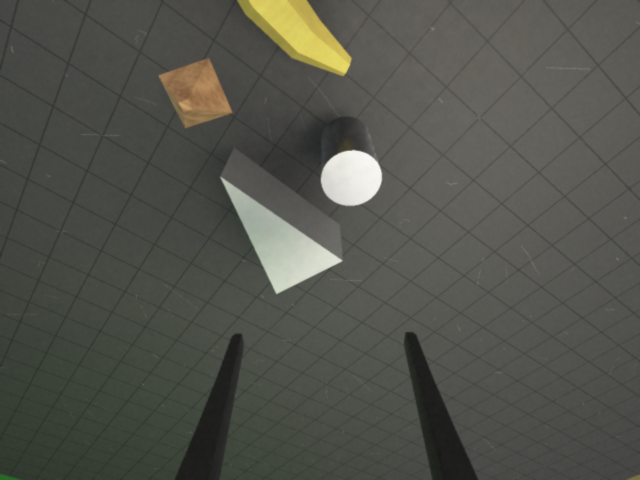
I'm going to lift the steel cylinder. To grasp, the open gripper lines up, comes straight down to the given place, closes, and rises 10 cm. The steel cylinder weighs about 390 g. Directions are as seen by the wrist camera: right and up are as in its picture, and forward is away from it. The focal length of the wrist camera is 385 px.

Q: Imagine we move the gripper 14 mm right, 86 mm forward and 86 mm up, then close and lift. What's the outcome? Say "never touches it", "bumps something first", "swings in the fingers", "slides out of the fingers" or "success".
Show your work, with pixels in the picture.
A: Open fingertips: [295, 158] and [396, 156]
Their height above the table: 34 mm
Way in: clear.
The fingers overlap it by 23 mm from their tips.
Width at the pads: 32 mm
Once gripped, the pads press on it head-on.
Weight: about 390 g
Center of mass: [348, 158], 3 mm horizontally from the middle of where it's gripped
The pads can hold that.
Answer: success

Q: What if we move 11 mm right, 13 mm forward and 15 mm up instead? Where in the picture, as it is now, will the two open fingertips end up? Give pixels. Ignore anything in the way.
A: [276, 293] and [424, 292]

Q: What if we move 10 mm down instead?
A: [243, 365] and [404, 363]

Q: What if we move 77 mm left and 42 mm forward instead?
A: [100, 317] and [225, 315]

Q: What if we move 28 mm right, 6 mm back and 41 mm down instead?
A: [317, 459] and [486, 457]
